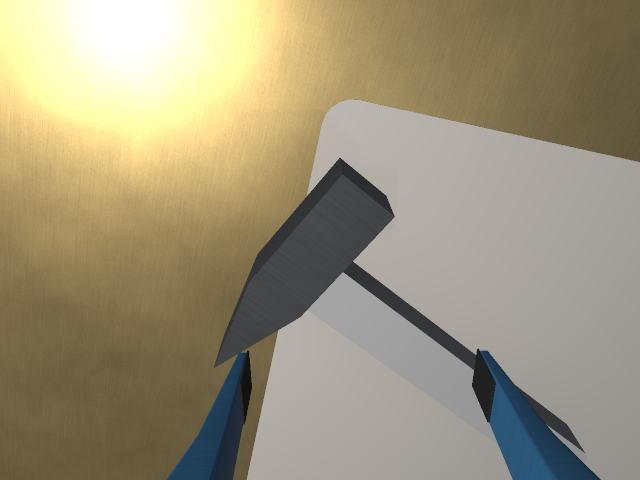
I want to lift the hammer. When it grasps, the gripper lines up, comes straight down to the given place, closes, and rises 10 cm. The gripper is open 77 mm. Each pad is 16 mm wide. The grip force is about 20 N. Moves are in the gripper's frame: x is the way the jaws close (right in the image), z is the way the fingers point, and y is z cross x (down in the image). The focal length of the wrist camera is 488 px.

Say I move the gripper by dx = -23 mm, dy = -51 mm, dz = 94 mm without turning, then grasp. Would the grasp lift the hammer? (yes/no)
no
